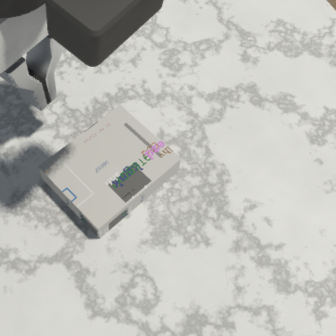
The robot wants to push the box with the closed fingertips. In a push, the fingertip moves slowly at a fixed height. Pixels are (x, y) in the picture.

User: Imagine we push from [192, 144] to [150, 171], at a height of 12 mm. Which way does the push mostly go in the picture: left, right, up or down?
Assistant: left

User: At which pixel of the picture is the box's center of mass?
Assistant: [110, 168]

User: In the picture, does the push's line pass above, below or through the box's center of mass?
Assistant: Below it

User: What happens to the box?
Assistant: It slides, and turns clockwise by about 10° (seen from above).
